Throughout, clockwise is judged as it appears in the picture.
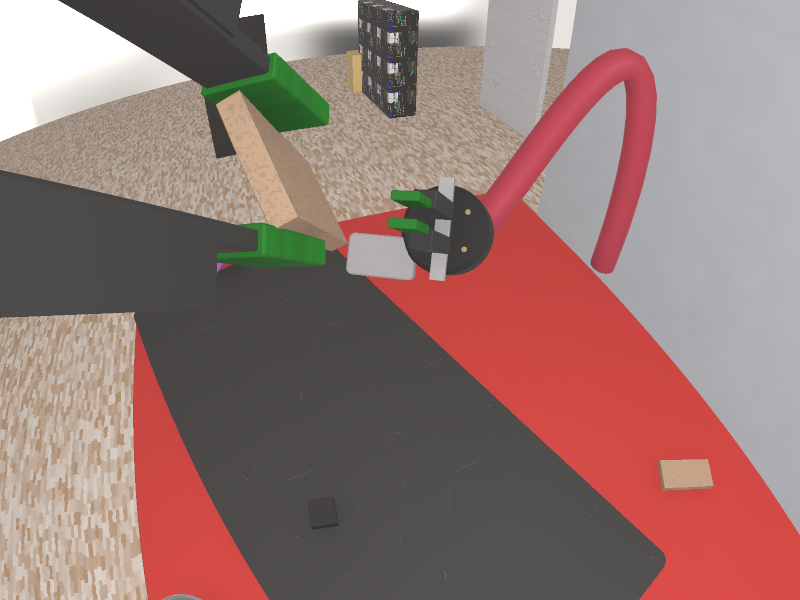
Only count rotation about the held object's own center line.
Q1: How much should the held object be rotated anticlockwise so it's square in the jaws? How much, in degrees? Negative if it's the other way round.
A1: -26
